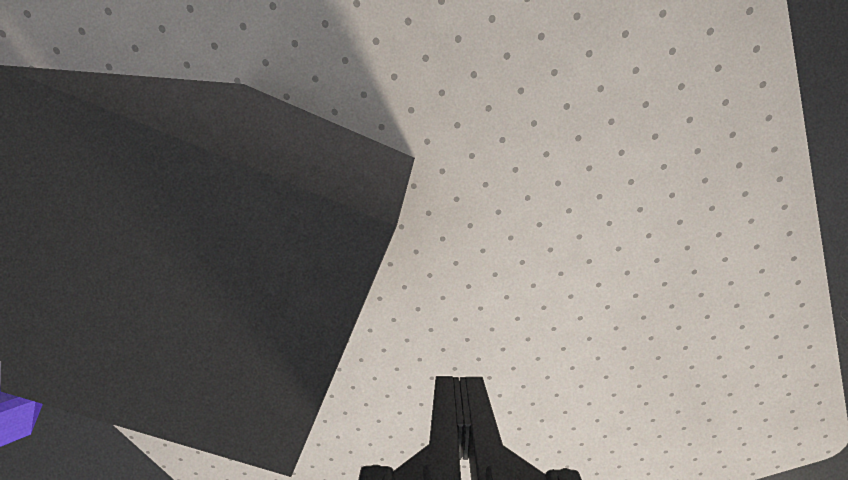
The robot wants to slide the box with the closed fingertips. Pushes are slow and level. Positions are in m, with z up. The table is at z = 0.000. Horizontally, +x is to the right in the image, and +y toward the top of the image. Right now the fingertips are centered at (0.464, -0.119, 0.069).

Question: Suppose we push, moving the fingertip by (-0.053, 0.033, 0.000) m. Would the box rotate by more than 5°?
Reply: No

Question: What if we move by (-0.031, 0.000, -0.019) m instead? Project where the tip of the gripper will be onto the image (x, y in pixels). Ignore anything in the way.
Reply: (372, 354)

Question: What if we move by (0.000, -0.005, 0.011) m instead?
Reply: (461, 432)
